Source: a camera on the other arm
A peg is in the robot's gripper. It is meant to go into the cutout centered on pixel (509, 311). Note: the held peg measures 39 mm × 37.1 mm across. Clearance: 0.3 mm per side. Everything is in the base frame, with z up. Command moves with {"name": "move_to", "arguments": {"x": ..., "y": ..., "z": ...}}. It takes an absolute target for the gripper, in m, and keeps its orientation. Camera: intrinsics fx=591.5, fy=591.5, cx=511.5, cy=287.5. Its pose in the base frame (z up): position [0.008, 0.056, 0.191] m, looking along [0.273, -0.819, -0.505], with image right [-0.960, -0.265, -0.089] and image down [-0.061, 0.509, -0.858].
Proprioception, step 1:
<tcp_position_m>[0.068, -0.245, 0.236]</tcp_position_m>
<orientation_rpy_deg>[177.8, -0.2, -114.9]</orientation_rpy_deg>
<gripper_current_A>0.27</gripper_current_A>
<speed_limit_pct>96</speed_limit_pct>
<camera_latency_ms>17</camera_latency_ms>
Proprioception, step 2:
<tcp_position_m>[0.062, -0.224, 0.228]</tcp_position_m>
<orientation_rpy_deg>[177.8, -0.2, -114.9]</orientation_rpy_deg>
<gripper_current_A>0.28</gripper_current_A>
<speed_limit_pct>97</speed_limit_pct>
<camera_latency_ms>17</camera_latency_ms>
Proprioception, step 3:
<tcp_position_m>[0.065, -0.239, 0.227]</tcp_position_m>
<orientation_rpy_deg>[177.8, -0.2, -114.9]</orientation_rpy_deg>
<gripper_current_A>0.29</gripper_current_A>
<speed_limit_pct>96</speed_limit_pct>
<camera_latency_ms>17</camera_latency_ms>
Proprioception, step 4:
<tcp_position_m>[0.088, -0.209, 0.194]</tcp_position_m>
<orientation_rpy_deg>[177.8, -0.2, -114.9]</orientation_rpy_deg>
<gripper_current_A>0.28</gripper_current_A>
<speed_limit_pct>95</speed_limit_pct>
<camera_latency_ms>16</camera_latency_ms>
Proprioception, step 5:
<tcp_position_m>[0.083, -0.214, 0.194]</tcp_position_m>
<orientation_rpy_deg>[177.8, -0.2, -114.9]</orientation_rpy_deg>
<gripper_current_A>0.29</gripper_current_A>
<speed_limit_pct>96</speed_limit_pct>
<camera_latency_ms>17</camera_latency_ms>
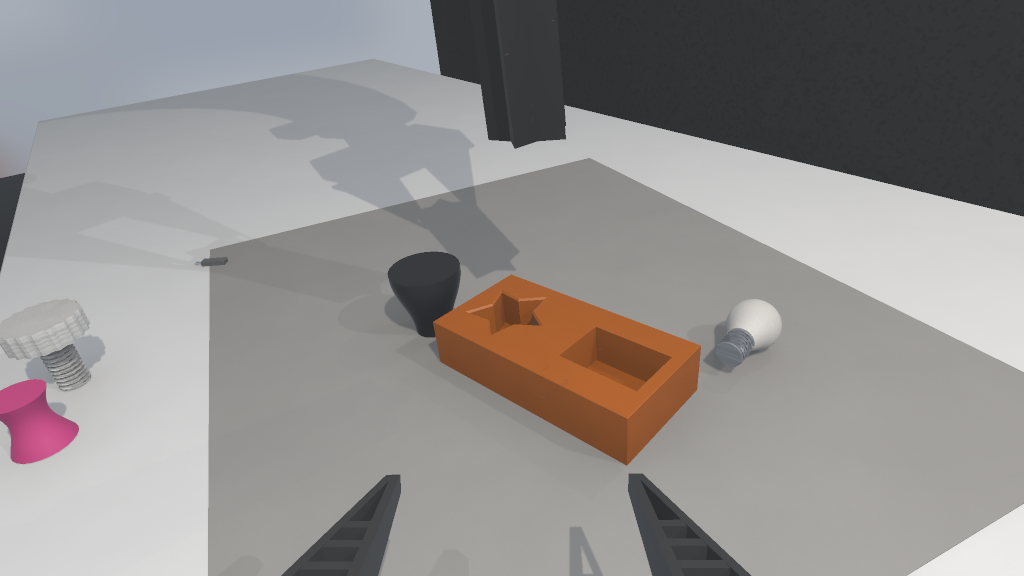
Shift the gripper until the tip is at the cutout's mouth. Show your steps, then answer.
Now at [0.083, -0.214, 0.194]
Move by [0.012, 0.025, -0.084]
x: 0.083 + 0.012 = 0.095
y: -0.214 + 0.025 = -0.189
z: 0.194 - 0.084 = 0.110
So: {"name": "move_to", "arguments": {"x": 0.095, "y": -0.189, "z": 0.110}}
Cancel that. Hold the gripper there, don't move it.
{"name": "move_to", "arguments": {"x": 0.083, "y": -0.214, "z": 0.194}}
